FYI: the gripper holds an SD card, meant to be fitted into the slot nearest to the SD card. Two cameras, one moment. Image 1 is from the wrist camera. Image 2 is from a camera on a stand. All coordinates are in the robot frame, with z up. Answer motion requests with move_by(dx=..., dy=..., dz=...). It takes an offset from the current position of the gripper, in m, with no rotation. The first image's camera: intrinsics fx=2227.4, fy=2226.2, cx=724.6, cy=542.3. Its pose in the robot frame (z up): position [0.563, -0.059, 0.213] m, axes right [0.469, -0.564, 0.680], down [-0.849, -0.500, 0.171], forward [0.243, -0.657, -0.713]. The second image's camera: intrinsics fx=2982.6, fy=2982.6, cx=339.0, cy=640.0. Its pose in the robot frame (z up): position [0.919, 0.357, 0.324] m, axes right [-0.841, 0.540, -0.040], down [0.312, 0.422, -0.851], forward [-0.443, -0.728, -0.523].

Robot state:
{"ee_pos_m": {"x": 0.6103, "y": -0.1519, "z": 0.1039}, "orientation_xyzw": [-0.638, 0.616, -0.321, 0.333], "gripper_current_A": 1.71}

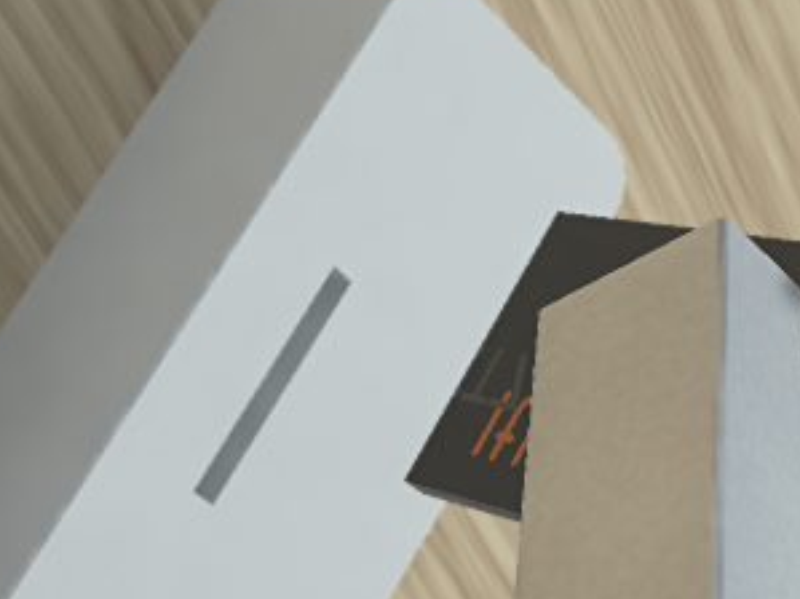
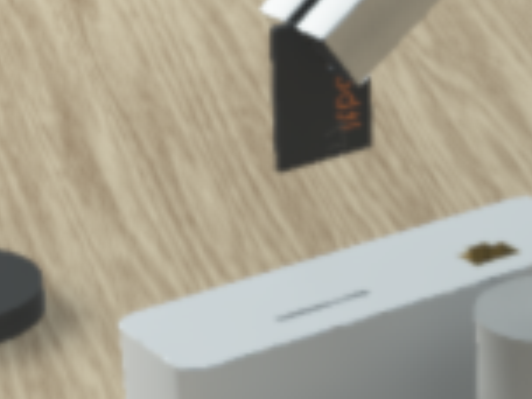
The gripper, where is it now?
{"x": 0.6103, "y": -0.1519, "z": 0.1039}
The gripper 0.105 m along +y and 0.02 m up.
move_by(dx=0.0000, dy=0.1050, dz=0.0200)
